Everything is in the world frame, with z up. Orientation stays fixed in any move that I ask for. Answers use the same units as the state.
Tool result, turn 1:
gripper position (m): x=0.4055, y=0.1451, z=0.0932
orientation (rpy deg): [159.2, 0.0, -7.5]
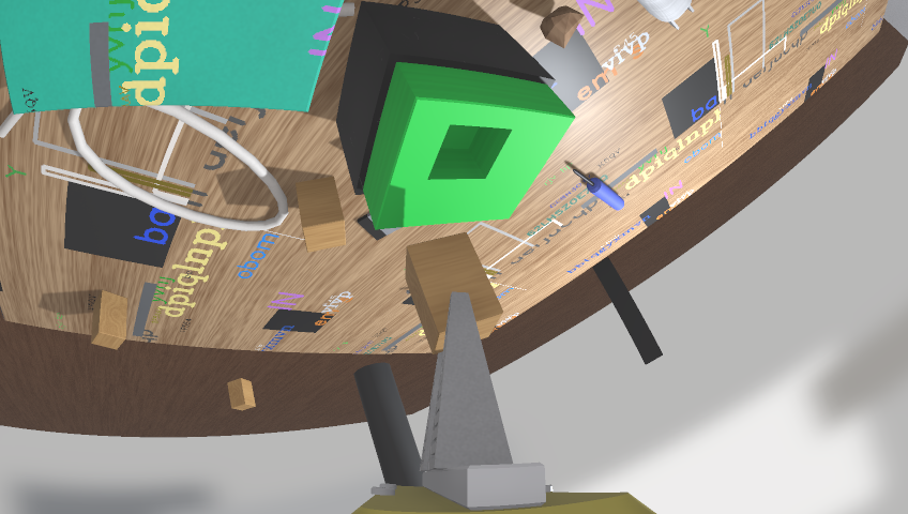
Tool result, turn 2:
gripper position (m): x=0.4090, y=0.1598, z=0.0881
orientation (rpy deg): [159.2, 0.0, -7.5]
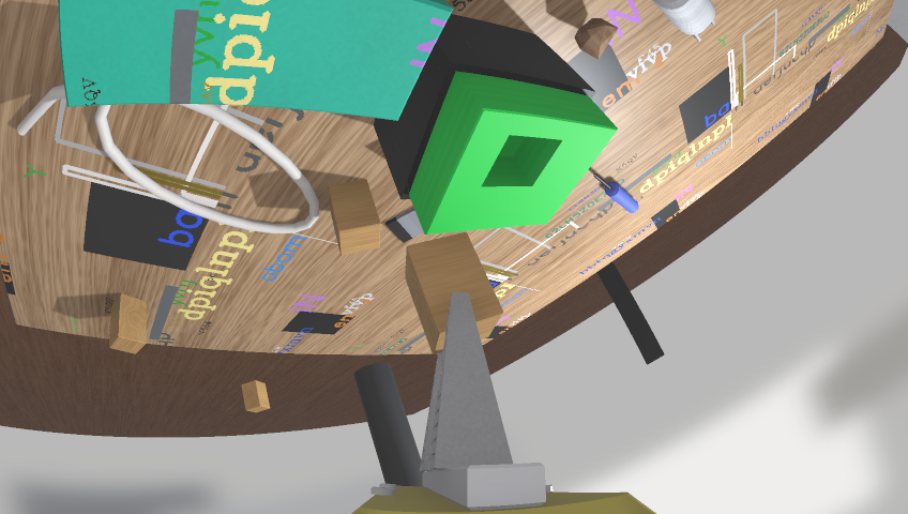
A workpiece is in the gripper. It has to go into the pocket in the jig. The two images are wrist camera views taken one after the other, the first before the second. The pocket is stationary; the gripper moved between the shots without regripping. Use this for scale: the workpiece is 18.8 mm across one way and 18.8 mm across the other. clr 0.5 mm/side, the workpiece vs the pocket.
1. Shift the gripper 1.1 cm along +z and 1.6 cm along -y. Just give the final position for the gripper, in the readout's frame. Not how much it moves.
x=0.4090, y=0.1438, z=0.0991
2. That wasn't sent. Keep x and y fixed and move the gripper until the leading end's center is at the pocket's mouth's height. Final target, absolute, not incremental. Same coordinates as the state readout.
x=0.4090, y=0.1598, z=0.0810
